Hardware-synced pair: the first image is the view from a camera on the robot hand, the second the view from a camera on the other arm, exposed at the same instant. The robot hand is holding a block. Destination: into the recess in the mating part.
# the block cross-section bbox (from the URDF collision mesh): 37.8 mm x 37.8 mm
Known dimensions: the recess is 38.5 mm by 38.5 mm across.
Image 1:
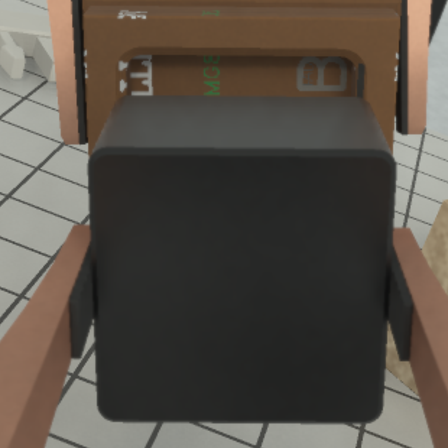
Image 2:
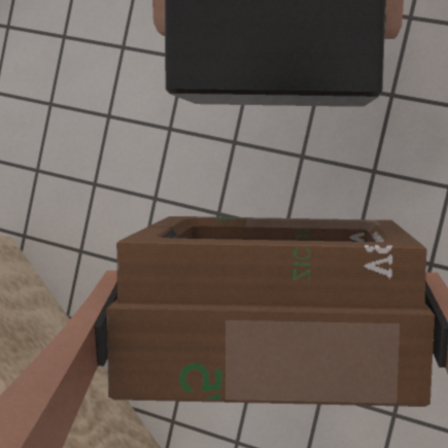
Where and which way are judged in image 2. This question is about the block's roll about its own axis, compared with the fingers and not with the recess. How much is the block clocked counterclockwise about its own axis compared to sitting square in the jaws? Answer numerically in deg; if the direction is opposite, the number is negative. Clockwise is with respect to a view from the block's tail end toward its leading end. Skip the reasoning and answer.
0
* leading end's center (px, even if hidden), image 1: (241, 218)
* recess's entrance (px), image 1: (240, 169)
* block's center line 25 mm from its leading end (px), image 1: (241, 280)
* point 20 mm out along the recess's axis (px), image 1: (239, 207)
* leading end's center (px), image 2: (276, 100)
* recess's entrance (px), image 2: (276, 228)
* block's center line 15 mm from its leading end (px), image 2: (278, 20)
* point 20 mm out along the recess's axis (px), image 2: (278, 126)
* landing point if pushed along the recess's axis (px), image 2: (275, 228)
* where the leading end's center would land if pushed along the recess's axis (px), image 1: (242, 170)
